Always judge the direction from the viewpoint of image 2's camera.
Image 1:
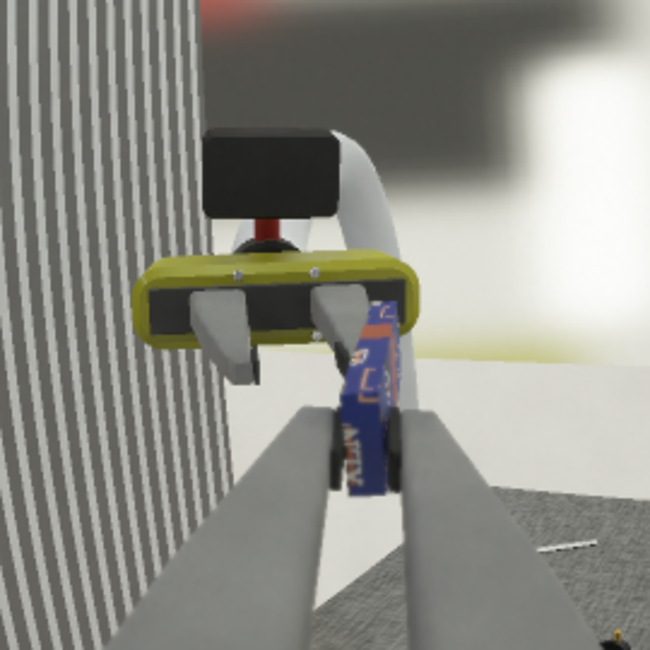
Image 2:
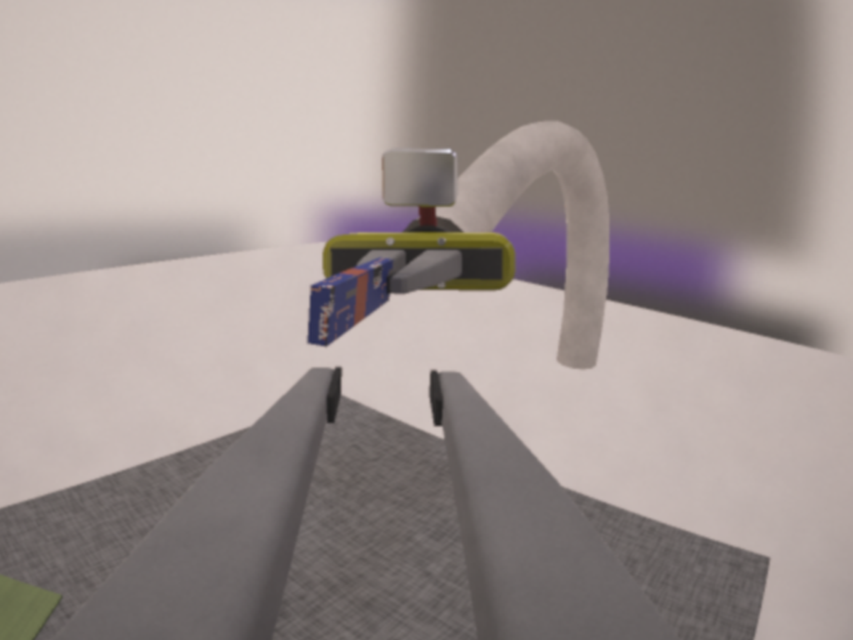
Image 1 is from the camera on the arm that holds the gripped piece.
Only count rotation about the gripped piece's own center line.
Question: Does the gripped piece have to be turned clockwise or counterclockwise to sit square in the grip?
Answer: Counterclockwise

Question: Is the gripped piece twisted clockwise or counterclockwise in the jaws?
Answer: Clockwise
